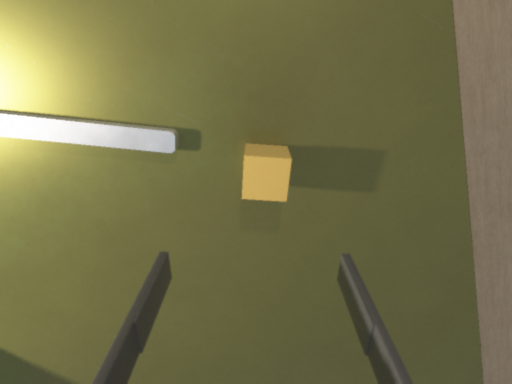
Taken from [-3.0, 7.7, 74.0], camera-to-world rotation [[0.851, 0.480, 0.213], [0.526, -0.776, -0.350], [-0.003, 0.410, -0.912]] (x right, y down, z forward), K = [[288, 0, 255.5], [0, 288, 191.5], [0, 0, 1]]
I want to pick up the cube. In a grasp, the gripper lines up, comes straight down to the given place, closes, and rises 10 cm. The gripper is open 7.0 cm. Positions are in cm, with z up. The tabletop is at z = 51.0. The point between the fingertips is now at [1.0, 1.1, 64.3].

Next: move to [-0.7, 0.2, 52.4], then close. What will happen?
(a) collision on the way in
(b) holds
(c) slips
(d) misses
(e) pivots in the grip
a

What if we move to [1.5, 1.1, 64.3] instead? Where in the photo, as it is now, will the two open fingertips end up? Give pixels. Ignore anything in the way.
[180, 269] and [347, 271]

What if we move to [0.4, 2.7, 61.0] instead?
[191, 194] and [332, 195]

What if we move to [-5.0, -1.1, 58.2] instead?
[90, 180] and [208, 181]
